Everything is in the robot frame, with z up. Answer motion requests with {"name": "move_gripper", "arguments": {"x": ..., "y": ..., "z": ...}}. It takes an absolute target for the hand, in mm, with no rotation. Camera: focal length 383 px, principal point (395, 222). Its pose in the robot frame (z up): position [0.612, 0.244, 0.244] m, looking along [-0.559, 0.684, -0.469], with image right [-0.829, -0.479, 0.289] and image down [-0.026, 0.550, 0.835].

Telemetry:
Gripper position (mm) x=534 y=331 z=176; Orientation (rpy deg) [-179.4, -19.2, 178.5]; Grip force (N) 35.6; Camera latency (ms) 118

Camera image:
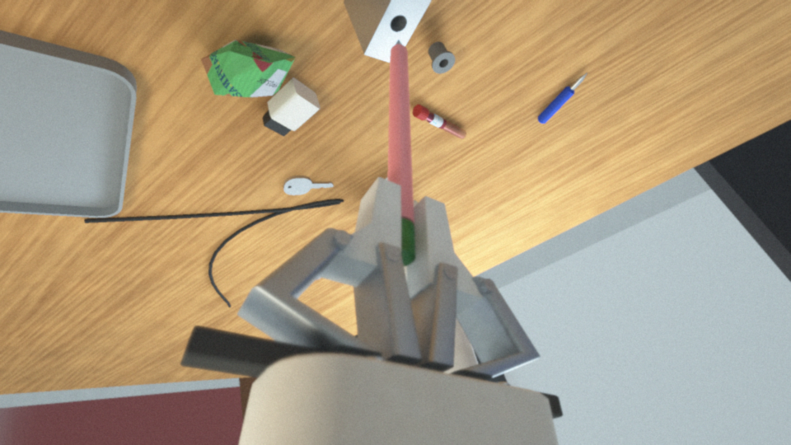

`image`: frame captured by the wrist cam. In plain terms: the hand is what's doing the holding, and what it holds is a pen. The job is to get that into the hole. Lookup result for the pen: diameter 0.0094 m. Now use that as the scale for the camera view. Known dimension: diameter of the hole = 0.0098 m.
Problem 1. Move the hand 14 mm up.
{"name": "move_gripper", "arguments": {"x": 534, "y": 331, "z": 190}}

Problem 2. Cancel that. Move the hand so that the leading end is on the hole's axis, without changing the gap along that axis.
{"name": "move_gripper", "arguments": {"x": 534, "y": 326, "z": 176}}
